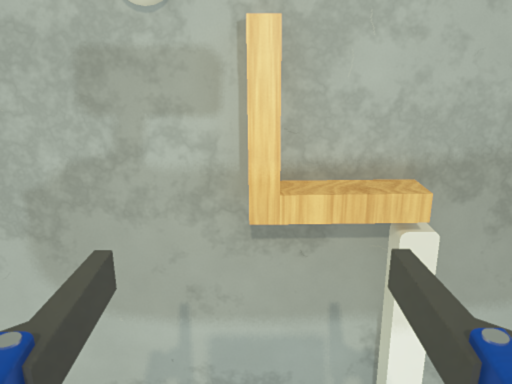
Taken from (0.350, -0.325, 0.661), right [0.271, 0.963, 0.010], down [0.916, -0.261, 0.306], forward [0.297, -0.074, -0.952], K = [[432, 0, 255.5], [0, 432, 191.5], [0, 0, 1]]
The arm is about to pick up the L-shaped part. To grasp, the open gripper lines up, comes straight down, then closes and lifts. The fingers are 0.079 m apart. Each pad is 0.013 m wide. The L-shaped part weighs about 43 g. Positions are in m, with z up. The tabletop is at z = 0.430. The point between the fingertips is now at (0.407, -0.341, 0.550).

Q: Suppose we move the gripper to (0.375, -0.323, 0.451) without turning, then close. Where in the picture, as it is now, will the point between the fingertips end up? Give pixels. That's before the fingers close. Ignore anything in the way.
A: (269, 104)

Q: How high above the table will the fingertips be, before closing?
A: 0.021 m

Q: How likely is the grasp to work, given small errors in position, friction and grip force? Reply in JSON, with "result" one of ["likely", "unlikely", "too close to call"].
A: {"result": "likely"}

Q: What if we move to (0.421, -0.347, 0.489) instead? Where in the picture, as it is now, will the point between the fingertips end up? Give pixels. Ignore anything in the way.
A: (247, 234)

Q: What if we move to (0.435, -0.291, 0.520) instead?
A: (406, 263)

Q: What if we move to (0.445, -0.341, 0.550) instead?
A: (286, 375)

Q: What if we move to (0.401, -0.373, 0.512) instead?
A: (165, 228)

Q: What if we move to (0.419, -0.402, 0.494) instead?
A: (123, 266)

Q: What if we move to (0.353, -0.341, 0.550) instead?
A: (193, 83)

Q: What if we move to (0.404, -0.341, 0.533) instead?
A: (249, 236)
